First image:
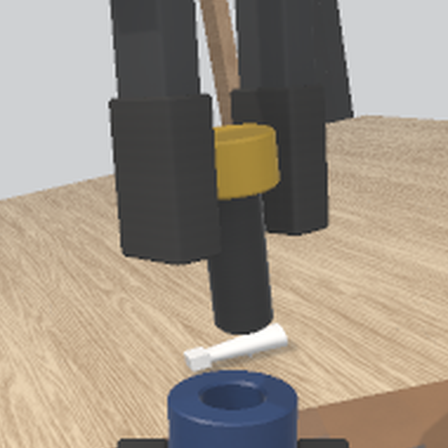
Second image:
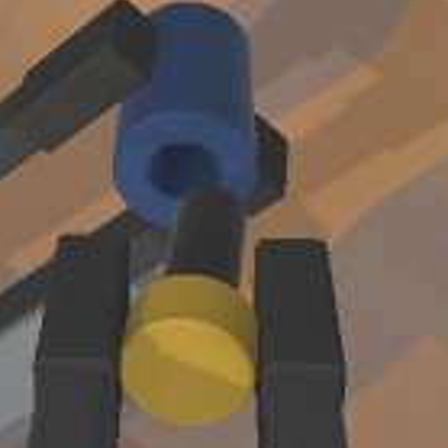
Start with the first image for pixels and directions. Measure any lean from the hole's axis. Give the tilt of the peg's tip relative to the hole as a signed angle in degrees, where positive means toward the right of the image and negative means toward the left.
+6.0°
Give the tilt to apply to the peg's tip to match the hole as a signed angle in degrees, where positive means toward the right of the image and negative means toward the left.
-6.0°
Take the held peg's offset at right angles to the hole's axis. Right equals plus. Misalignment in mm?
2 mm
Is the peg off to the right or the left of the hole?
It's off to the right.
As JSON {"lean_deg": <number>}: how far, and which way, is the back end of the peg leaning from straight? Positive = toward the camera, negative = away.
{"lean_deg": 1.9}
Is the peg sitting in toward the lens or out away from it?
out
